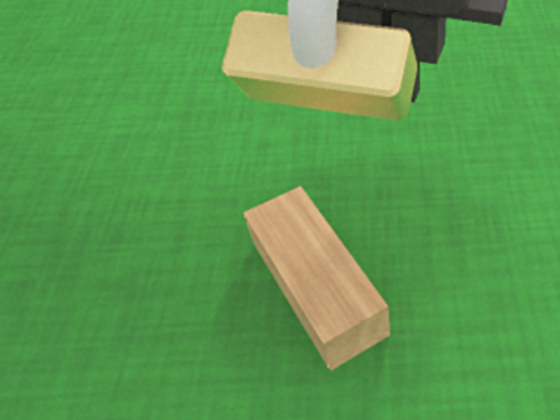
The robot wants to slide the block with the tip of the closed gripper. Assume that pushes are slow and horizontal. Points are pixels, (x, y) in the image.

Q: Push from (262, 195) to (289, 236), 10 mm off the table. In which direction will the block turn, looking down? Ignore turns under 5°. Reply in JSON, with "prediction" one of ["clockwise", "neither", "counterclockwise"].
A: {"prediction": "neither"}
